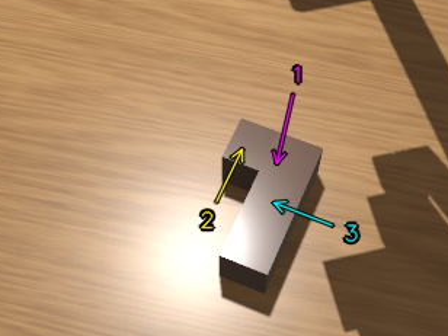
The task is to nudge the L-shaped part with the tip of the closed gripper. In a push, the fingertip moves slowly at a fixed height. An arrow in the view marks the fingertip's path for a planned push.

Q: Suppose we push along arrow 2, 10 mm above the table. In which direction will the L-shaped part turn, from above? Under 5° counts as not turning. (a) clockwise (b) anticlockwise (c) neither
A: a
